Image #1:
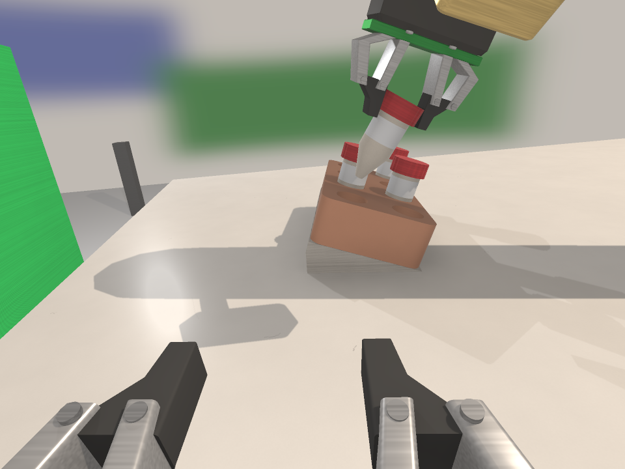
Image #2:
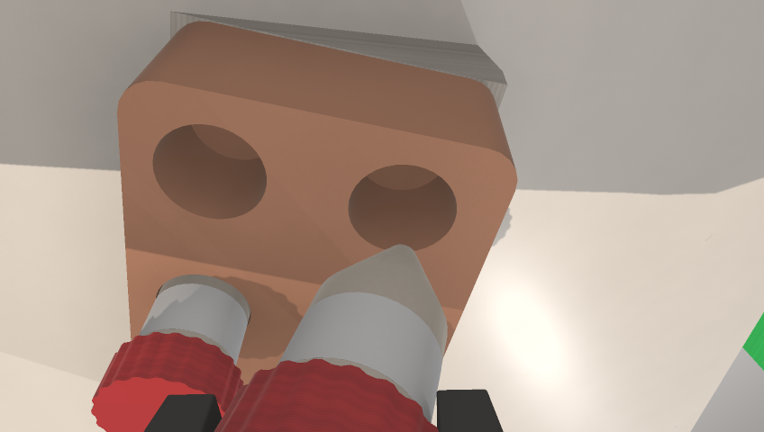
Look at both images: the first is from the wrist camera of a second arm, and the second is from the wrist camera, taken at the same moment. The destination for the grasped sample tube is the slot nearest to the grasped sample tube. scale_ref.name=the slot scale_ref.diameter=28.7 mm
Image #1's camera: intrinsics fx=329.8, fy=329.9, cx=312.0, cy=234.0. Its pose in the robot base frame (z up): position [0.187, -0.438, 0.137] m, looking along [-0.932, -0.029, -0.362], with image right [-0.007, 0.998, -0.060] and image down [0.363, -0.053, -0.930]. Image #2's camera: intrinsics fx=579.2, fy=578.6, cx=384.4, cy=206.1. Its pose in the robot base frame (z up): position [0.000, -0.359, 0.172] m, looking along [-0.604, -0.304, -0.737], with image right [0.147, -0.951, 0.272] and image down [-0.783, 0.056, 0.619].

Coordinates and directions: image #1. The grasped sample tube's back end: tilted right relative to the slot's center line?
yes
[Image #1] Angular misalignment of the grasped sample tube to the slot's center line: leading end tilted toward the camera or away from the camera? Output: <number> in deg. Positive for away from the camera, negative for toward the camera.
+4
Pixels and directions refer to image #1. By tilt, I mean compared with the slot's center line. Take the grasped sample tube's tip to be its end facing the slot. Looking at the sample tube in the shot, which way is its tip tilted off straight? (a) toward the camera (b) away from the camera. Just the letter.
b
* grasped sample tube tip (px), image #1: (358, 176)
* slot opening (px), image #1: (352, 197)
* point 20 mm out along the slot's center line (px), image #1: (359, 175)
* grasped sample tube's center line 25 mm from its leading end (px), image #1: (374, 150)
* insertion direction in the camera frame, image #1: [-0.24, 0.90, 0.37]
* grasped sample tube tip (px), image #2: (402, 256)
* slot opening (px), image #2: (402, 210)
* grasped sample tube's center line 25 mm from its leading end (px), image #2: (378, 323)
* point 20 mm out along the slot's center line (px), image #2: (402, 261)
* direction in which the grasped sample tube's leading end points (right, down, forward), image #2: [0.22, -0.46, 0.86]
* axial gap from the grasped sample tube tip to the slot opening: 18.6 mm
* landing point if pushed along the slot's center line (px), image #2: (401, 210)
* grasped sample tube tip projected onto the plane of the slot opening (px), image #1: (352, 197)
